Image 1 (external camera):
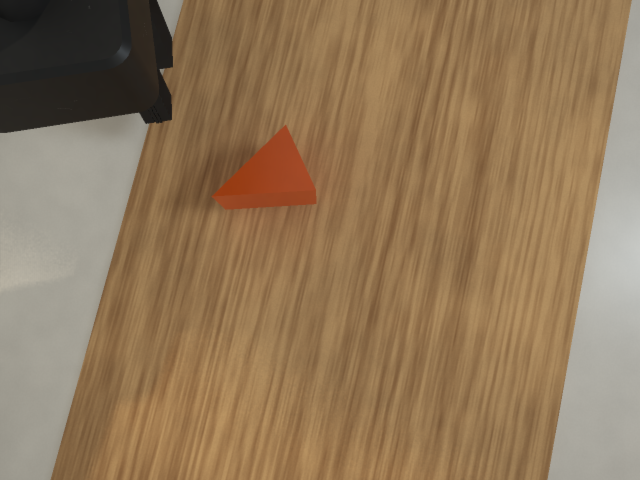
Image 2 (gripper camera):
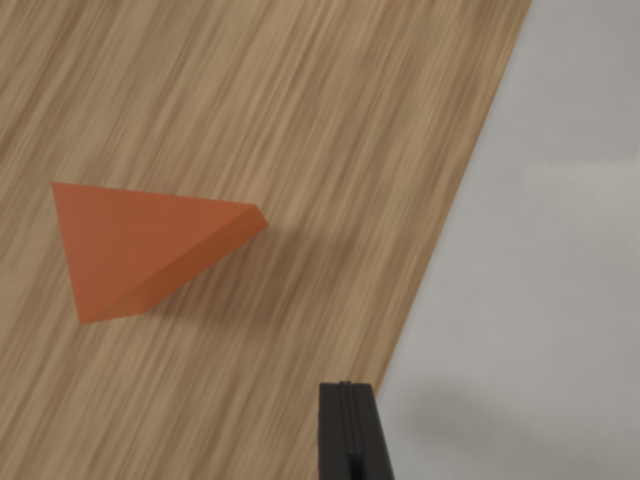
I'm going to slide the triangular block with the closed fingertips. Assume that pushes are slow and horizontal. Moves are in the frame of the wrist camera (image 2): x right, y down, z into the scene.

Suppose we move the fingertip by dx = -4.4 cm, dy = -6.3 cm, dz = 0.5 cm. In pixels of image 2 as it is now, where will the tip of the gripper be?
(181, 169)

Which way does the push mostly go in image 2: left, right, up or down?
up

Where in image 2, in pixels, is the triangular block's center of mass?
(157, 243)

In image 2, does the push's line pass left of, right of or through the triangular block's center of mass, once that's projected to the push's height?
Right of it

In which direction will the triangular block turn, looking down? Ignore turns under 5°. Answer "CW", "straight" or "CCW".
CCW
